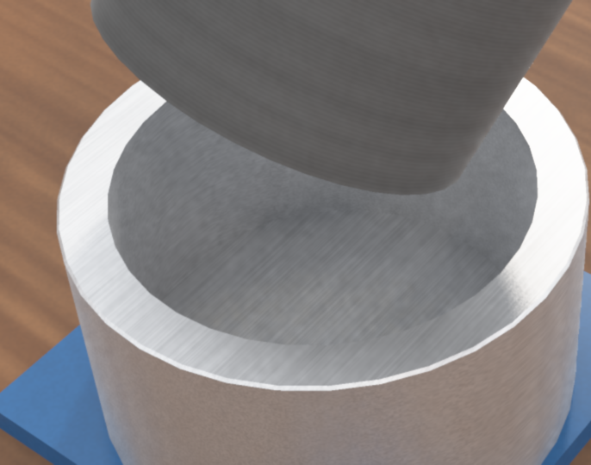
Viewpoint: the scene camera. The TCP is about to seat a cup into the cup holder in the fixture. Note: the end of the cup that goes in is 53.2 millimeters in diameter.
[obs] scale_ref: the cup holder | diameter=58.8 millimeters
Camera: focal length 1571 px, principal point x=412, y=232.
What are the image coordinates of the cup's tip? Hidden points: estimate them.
x=284, y=76
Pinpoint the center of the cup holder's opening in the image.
x=323, y=182
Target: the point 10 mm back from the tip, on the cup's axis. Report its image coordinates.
x=316, y=11
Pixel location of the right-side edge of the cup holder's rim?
x=534, y=162
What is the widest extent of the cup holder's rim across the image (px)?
431 px
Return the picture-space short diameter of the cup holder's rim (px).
294 px
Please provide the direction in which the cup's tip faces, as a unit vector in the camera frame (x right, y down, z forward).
[-0.44, 0.80, 0.40]
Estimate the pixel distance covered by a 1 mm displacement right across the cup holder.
7.3
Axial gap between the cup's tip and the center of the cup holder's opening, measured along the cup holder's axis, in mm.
16.2 mm
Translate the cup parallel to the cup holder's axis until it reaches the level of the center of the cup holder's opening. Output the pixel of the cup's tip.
x=293, y=167
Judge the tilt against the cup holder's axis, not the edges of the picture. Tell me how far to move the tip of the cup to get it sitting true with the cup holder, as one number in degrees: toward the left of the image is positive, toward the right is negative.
-29°
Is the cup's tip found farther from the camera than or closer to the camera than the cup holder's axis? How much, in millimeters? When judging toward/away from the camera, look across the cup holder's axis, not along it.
farther, 3.5 mm
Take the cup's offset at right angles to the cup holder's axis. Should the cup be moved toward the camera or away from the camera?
toward the camera
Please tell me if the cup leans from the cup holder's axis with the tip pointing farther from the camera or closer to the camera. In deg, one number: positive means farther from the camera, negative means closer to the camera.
-16
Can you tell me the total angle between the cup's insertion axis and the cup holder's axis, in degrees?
33°
